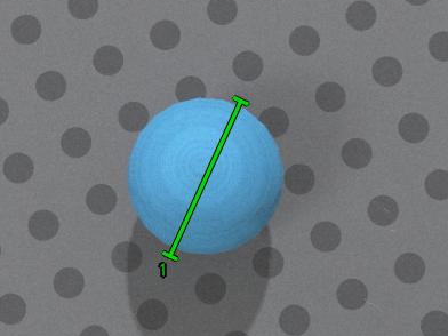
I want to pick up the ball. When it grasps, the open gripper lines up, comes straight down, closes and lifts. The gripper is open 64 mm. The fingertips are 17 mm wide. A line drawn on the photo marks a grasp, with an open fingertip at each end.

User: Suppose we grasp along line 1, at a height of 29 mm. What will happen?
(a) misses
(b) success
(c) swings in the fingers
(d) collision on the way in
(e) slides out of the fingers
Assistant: b
